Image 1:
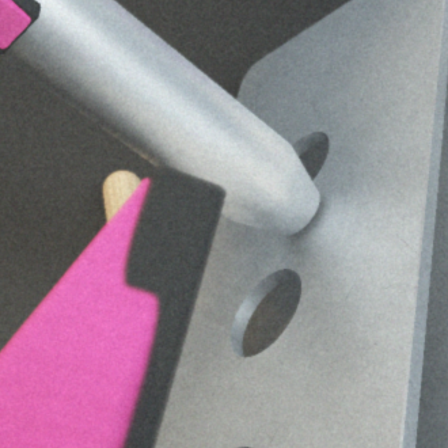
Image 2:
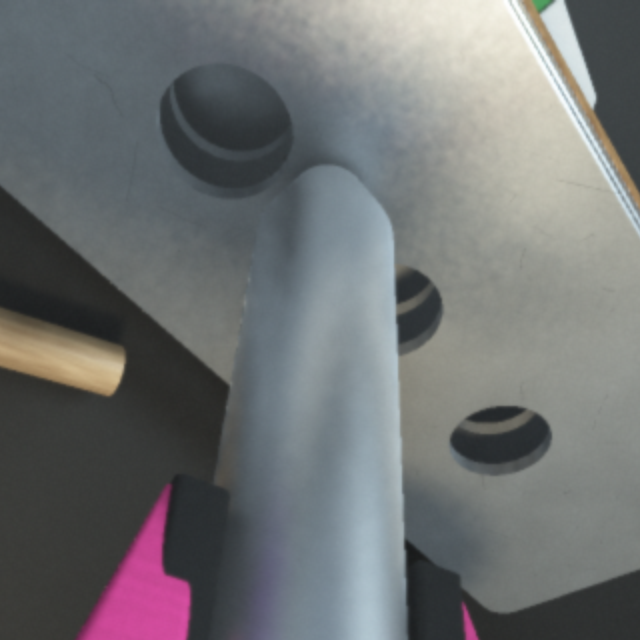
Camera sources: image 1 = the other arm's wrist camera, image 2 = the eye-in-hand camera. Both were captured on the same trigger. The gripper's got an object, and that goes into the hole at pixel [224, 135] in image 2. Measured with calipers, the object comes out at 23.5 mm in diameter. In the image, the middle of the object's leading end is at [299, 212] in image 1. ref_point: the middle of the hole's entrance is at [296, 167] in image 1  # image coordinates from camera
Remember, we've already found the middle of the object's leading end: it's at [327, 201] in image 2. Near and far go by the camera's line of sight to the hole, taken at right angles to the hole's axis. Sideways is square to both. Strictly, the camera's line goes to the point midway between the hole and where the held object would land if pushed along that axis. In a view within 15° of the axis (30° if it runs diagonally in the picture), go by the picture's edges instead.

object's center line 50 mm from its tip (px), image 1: [141, 90]
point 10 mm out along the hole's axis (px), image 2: [217, 163]
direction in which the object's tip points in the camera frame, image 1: [0.62, 0.53, 0.58]
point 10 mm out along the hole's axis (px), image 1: [270, 146]

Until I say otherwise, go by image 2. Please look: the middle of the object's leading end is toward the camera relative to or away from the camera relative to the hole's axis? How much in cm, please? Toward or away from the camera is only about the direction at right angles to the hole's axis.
away, 0.79 cm

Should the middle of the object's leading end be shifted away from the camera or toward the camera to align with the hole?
toward
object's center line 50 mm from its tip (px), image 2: [314, 384]
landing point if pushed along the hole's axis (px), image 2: [327, 197]
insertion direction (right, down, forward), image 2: [0.06, -0.75, 0.66]
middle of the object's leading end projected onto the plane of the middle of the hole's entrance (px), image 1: [303, 214]

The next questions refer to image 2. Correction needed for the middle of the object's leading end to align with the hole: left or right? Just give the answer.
left

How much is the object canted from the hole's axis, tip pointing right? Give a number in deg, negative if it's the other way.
0
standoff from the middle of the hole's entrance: 0.13 cm

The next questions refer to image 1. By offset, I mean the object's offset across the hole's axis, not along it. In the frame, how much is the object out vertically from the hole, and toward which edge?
8.7 mm, toward the bottom edge

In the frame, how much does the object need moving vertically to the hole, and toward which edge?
8.7 mm, toward the top edge

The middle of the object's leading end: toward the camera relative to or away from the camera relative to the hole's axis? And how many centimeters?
toward, 1.94 cm

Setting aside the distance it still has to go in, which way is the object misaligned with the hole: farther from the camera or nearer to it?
Nearer
